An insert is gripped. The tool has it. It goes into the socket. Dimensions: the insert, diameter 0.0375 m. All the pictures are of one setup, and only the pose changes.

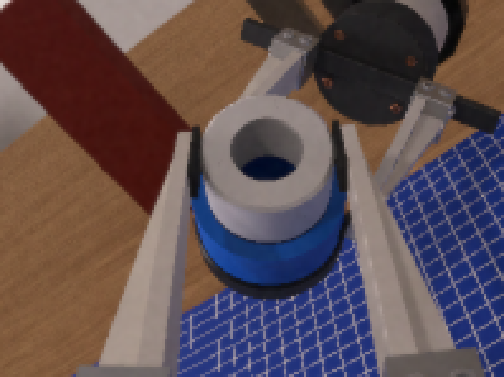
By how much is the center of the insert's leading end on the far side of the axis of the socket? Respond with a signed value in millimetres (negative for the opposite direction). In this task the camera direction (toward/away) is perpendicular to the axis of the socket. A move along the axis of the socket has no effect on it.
0.0
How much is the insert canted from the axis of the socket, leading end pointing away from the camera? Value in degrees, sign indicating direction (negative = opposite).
0.0
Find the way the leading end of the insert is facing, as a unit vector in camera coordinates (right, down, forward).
[-0.01, 0.57, 0.82]

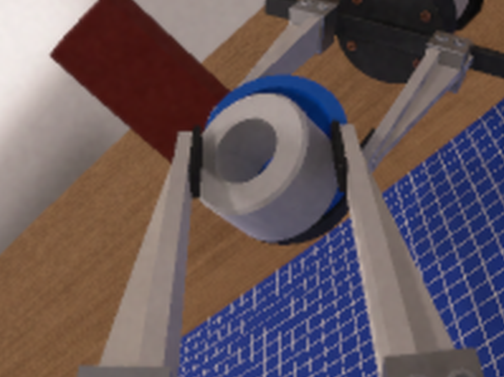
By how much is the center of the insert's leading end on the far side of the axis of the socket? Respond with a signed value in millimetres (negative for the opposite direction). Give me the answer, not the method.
-21.2
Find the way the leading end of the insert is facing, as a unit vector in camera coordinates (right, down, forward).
[0.47, 0.50, 0.73]

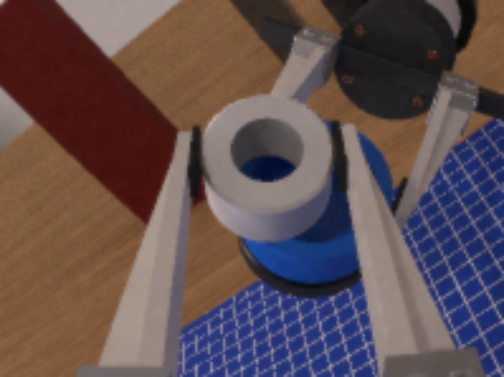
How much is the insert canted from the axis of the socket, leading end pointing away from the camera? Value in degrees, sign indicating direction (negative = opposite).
0.9
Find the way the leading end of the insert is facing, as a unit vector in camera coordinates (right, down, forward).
[-0.02, 0.56, 0.83]

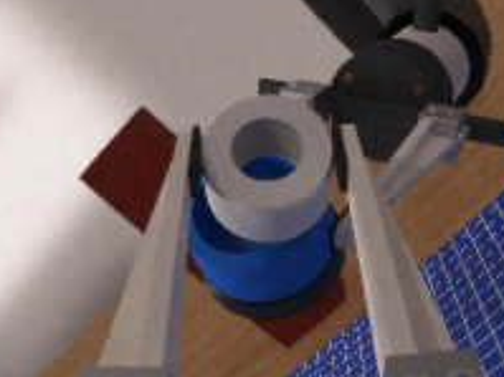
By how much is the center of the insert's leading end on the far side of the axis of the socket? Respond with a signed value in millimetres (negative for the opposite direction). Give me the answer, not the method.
-2.7
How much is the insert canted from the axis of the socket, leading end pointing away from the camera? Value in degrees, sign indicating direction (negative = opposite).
14.0
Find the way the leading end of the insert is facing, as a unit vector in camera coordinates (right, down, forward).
[-0.01, 0.57, 0.82]

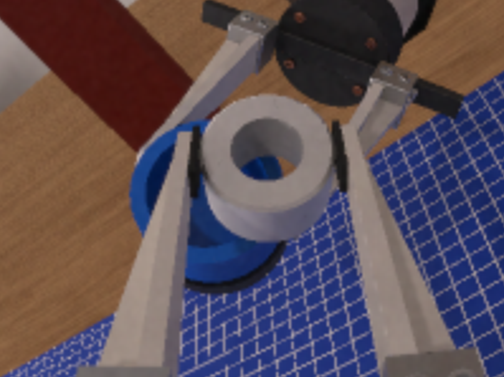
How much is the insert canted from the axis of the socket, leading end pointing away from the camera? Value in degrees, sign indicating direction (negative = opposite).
-4.1
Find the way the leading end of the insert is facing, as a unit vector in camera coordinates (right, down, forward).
[-0.01, 0.57, 0.82]

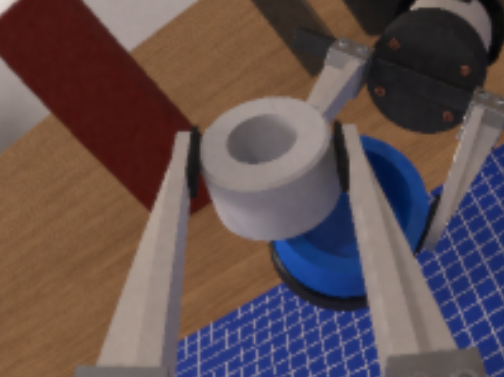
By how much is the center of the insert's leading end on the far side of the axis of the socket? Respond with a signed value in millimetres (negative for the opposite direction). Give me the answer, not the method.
-2.4
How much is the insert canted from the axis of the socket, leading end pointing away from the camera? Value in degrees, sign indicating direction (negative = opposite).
-15.7
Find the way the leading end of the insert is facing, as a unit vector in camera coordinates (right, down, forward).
[0.19, 0.77, 0.61]

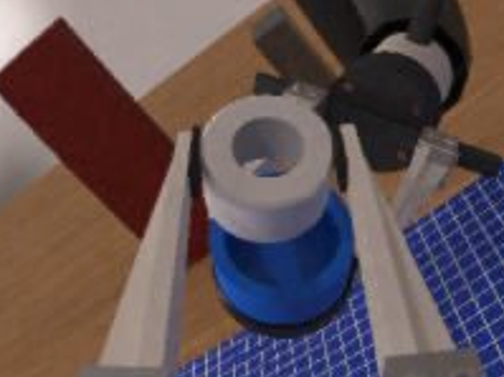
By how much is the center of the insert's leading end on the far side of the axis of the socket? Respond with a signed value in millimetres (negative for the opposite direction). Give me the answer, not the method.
4.3
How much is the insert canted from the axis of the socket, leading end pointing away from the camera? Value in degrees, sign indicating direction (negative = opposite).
0.3
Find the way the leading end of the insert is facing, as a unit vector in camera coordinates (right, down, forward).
[-0.05, 0.62, 0.78]

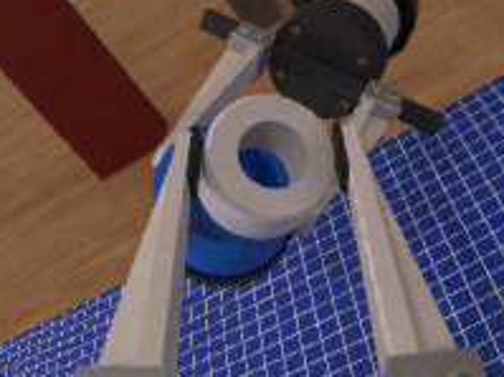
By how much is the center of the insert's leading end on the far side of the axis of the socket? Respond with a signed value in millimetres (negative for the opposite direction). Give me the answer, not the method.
-3.1
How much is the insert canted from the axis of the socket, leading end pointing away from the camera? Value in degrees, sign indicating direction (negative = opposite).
4.4
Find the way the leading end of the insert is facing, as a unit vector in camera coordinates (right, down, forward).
[-0.26, 0.42, 0.87]
